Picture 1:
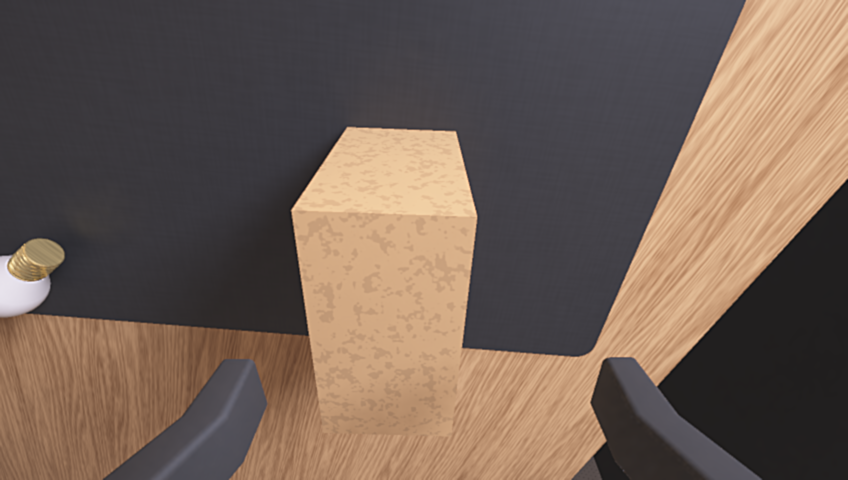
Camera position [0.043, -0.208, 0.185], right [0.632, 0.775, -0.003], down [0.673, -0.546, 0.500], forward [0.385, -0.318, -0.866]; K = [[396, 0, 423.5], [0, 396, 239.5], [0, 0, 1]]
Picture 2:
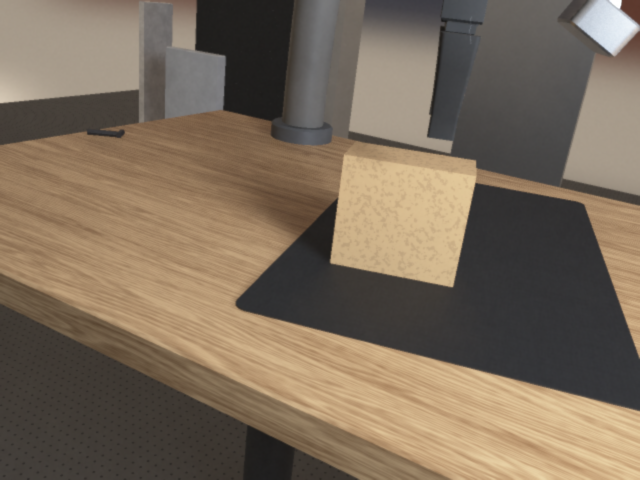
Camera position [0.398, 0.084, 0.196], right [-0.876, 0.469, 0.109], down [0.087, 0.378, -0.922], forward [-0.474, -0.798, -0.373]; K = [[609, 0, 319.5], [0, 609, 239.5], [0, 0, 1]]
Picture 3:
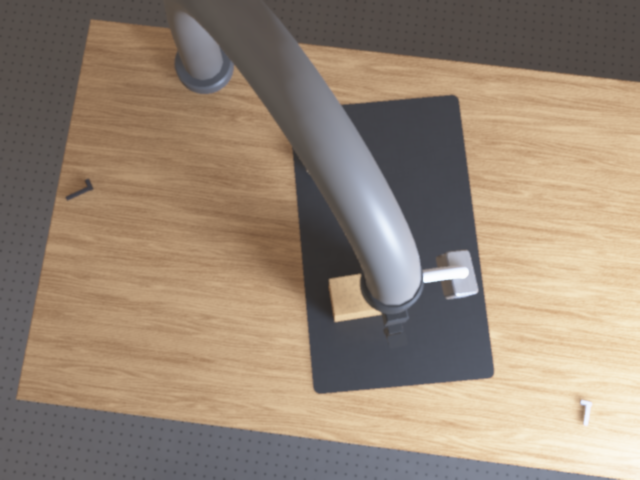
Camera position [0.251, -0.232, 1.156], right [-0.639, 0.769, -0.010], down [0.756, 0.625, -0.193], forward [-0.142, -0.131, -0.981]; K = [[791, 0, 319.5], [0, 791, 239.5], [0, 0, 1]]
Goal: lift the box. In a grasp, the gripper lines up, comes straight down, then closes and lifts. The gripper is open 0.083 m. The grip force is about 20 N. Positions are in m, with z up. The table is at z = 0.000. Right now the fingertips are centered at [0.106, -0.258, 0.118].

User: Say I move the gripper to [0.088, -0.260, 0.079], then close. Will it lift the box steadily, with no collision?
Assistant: Yes.

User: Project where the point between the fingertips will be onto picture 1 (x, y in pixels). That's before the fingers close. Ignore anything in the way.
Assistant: [388, 257]

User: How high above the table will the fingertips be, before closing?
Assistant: 0.079 m

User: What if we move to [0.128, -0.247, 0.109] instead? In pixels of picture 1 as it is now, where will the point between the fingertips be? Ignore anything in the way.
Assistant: [507, 381]

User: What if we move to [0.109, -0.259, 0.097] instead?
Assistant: [431, 333]

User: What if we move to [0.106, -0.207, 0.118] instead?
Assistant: [619, 277]

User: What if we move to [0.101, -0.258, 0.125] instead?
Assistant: [413, 397]

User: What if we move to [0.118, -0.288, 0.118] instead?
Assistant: [371, 451]

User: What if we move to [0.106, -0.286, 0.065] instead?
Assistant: [371, 302]

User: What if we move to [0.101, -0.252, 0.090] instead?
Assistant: [433, 290]

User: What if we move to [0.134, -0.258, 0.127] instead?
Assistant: [498, 472]
